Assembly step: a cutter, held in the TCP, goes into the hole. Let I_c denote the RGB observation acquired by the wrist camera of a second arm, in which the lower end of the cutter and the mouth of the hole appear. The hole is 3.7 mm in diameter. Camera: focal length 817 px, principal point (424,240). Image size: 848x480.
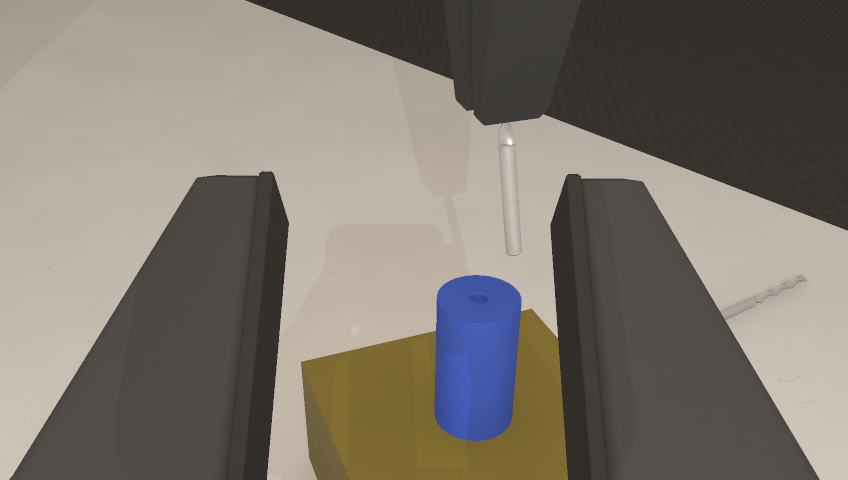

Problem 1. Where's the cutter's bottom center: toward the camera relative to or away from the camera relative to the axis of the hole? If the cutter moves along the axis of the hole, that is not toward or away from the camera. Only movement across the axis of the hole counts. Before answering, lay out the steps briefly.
Bottom at (513,253), hole at (479,298)
Gap along the axis ≈ 9.0 mm
Pushed straight in, it lands at (511,289)
Its miss has a component of 10.4 px away from the camera
Scale that way ≈ 2.61 px/mm
Offset = 10.4 / 2.61 = 4.0 mm
Final answer: away

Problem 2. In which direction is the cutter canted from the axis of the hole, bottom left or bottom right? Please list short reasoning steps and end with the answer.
Bottom at (513,253)
20 mm back along its center line: (507,160)
If it were straight, that would be at (520,167)
The difference has a component of 12.7 px left
At about 5.04 px/mm, that's 12.7 / 5.04 = 2.5 mm
Its top leans asin(2.5 / 20) = 7° that way, so its bottom points right
Final answer: right

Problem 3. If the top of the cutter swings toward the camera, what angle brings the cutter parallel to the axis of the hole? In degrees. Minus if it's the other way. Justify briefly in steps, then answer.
If it were straight, the cutter would be seen about 59° from end-on
It's seen about 71° from end-on
Its top leans 71 - 59 = 12° away from the camera, so its bottom points toward the camera
Final answer: 12

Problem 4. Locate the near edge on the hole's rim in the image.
(478,302)

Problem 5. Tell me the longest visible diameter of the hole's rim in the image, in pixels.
17 px

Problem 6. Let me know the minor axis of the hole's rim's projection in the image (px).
10 px

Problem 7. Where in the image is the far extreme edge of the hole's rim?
(479,293)

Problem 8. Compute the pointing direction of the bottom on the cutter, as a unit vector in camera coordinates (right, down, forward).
[0.10, 0.95, 0.31]

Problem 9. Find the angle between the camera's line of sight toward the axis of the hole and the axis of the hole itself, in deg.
56°

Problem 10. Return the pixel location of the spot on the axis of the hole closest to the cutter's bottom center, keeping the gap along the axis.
(481,261)

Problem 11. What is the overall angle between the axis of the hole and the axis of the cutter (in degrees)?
14°
